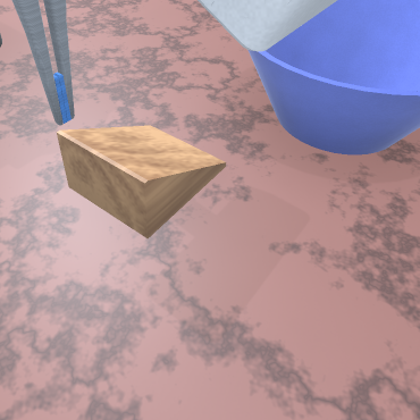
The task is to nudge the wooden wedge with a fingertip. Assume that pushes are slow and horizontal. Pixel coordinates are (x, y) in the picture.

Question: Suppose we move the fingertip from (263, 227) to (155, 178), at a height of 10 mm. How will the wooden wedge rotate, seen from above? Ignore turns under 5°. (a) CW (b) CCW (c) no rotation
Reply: c
